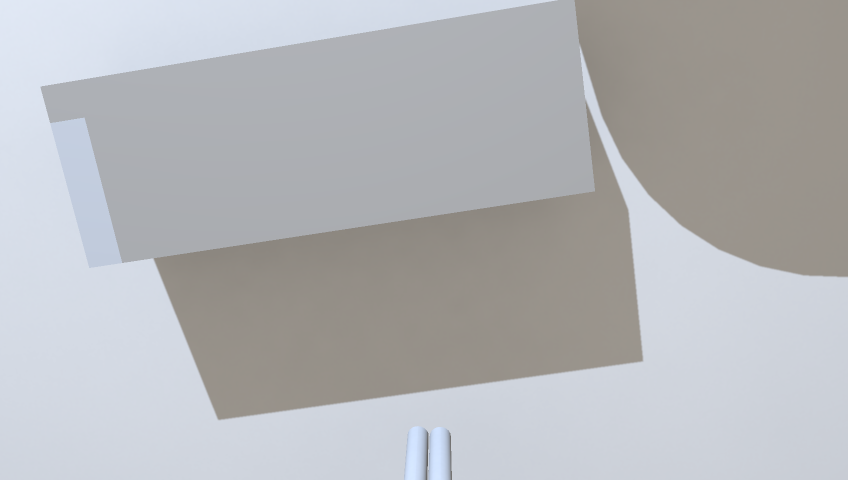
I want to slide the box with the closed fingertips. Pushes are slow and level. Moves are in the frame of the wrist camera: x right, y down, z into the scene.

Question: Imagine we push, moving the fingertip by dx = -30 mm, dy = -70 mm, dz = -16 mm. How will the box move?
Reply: It slides, and turns clockwise by about 40° (seen from above).

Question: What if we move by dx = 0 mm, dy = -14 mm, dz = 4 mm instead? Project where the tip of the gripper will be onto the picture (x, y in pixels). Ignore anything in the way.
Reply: [428, 388]
